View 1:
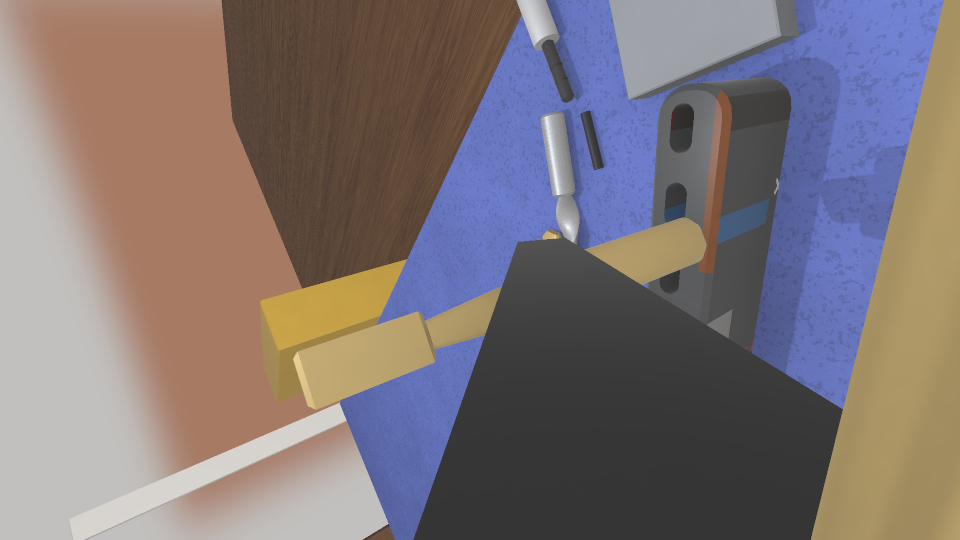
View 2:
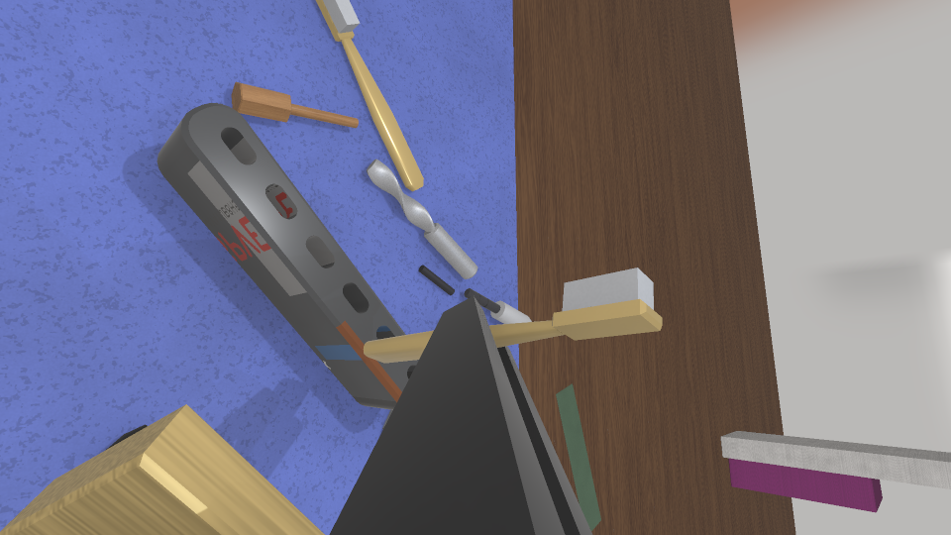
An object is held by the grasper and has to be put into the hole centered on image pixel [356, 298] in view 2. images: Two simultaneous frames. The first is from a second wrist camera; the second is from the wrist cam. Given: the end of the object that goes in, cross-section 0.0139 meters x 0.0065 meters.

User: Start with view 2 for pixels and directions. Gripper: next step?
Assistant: Tilt the object's back end 4° toward the bottom of the picture and 3° nearer to the camera, pivoting on its leading end. Roll it 28° clockwise, as seen from its back end. Move the object 23.1 mm toward the top of the picture. Then guide it straight in.
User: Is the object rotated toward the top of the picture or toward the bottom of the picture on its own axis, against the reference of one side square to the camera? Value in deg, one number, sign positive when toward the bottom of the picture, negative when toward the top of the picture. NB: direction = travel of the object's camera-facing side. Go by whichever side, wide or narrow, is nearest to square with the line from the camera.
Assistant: -24
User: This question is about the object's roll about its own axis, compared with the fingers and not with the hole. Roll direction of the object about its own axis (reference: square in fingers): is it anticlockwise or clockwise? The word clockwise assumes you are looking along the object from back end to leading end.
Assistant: Anticlockwise
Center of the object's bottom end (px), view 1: (697, 237)
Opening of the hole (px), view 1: (669, 273)
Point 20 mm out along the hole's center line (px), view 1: (633, 290)
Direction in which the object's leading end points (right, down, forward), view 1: [0.85, -0.26, 0.46]
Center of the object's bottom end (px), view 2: (372, 352)
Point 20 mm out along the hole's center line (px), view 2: (382, 293)
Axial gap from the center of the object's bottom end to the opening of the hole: 9.4 mm
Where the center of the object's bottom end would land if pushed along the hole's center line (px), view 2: (359, 353)
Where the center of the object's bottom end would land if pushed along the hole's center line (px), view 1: (714, 230)
